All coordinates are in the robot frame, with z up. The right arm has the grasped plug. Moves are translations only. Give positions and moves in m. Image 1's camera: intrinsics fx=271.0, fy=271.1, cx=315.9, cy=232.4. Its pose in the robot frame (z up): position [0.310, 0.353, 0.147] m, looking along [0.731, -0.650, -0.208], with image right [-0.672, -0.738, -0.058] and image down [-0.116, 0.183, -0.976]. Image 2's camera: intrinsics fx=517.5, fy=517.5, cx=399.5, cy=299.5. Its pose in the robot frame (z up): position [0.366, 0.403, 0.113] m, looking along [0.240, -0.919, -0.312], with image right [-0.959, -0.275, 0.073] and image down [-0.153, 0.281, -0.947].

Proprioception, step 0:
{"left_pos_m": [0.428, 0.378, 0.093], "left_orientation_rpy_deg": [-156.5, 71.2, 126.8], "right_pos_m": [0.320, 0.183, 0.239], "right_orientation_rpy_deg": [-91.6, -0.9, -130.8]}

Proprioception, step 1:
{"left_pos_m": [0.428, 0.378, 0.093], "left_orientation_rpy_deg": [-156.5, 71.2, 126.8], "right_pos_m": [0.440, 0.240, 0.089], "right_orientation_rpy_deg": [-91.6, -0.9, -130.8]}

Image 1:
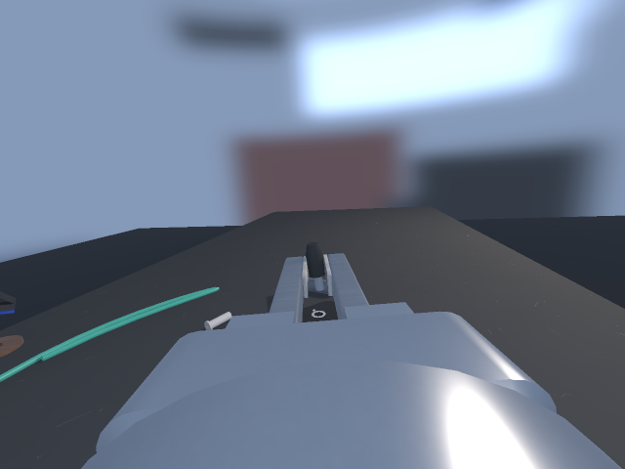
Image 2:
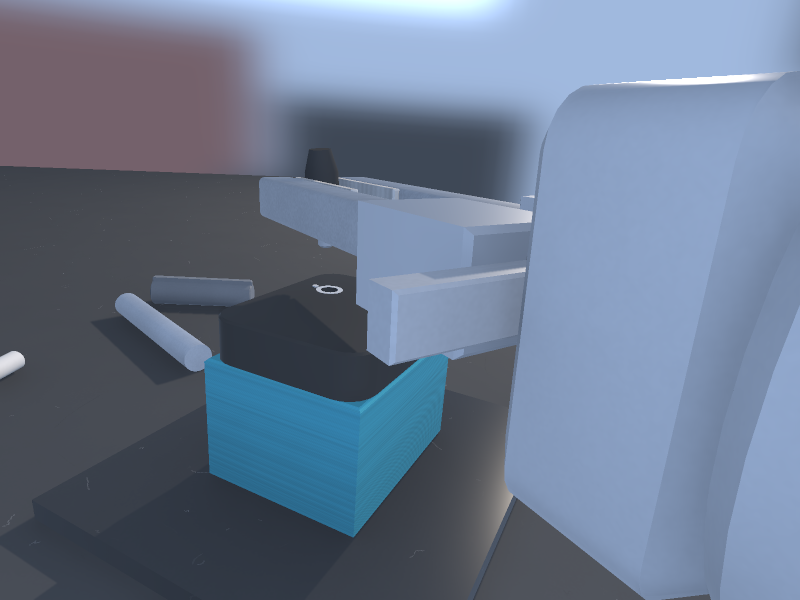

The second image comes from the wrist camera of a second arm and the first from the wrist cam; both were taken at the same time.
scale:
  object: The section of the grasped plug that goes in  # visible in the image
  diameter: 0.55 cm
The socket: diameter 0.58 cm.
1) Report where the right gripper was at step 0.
[0.320, 0.183, 0.239]
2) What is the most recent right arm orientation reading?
[-91.6, -0.9, -130.8]
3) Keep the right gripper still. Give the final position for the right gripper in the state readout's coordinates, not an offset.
[0.440, 0.240, 0.089]
